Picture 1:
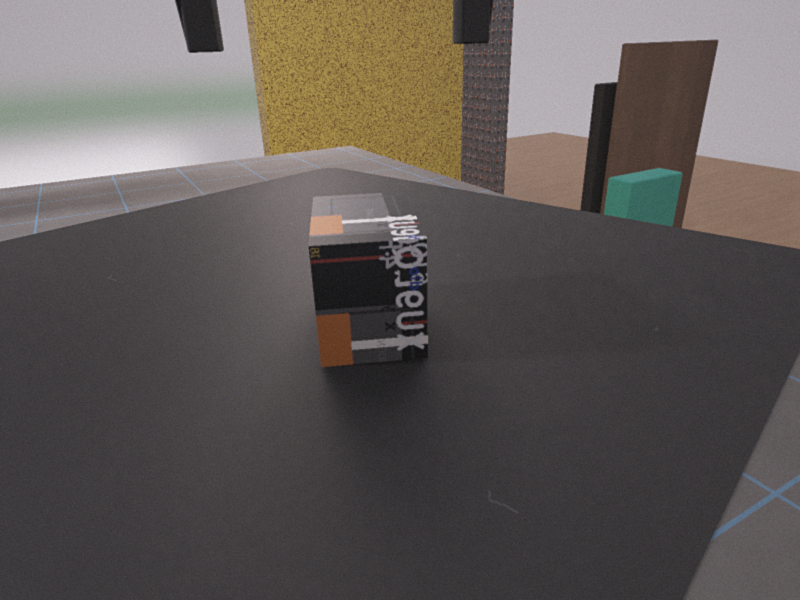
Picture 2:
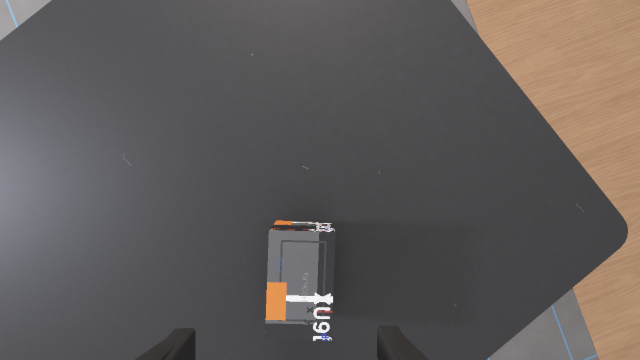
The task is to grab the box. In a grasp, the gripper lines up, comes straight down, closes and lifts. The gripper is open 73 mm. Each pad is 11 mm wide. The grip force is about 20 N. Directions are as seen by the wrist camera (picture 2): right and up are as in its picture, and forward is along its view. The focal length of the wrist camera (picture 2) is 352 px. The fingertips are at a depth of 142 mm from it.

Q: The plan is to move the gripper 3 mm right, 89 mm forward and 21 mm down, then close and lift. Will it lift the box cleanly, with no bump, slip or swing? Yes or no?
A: Yes

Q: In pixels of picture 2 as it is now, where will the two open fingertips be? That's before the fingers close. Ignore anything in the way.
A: (248, 313) and (359, 312)

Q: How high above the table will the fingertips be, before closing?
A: 11 mm
